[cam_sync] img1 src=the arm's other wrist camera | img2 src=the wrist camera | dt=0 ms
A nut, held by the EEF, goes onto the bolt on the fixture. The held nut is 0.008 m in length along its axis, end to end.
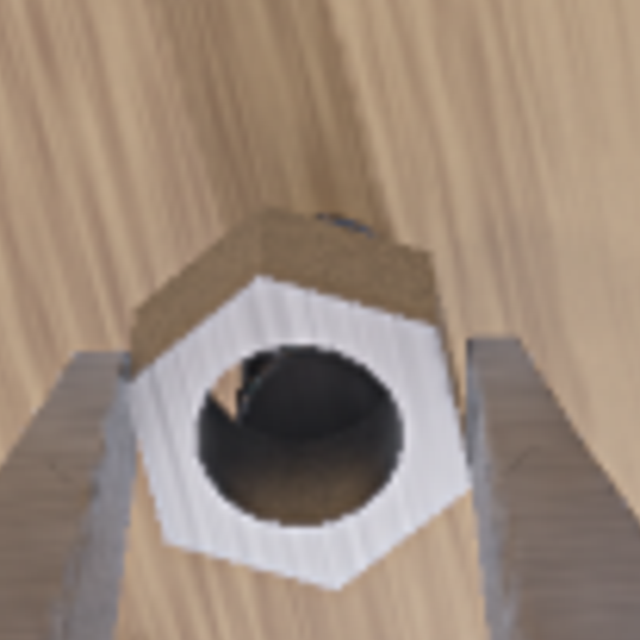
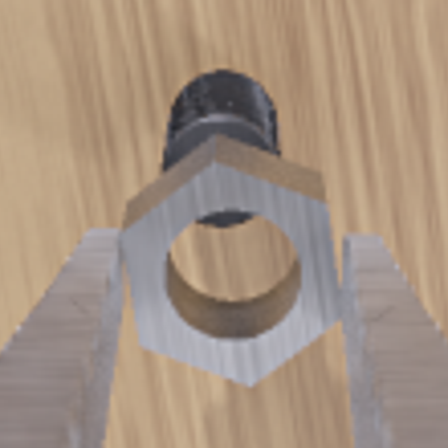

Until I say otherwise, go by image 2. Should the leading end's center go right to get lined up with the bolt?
no

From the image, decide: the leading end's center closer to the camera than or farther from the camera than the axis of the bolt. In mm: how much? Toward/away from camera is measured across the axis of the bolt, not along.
farther, 5 mm
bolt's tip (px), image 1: (325, 428)
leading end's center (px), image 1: (300, 353)
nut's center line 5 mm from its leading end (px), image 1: (299, 401)
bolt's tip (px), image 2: (220, 172)
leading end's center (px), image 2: (233, 239)
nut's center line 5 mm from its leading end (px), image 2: (233, 260)
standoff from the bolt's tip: 1 mm
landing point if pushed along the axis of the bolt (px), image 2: (233, 235)
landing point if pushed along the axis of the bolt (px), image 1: (300, 343)
